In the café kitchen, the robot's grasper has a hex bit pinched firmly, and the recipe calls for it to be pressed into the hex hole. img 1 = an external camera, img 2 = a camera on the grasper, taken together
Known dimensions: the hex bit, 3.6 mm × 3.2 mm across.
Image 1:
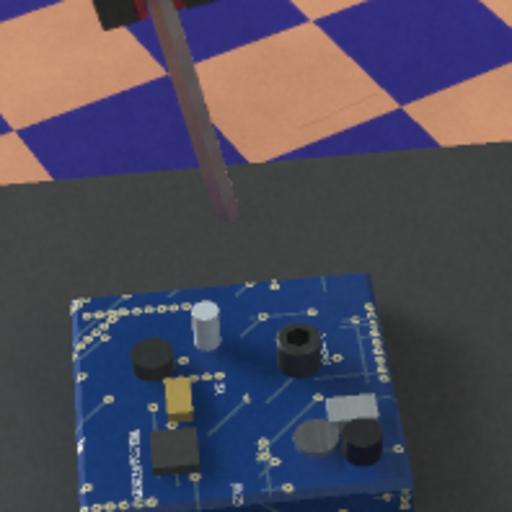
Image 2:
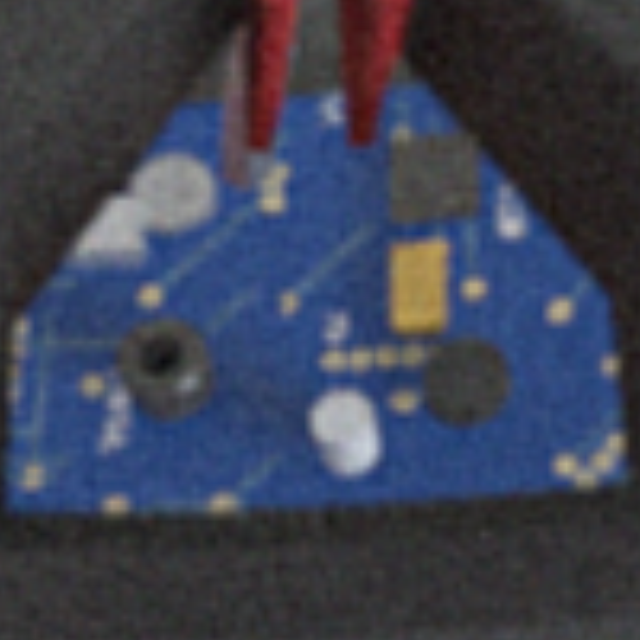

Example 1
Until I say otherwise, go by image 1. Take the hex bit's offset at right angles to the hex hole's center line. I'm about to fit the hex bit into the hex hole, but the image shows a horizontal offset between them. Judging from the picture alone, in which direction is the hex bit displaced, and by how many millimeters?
Left, 9.0 mm.
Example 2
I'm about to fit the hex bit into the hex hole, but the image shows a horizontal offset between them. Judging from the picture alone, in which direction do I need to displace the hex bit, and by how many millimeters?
Right, 9.0 mm.
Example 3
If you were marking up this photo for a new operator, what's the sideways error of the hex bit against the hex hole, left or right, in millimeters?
Left, 9.0 mm
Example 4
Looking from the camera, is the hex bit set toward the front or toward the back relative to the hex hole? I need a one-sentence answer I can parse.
It is set toward the front.
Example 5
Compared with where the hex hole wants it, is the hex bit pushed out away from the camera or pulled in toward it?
Pulled in
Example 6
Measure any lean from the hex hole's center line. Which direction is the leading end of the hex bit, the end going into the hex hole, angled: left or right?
right
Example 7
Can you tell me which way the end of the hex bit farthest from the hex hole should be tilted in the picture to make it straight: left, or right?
Right
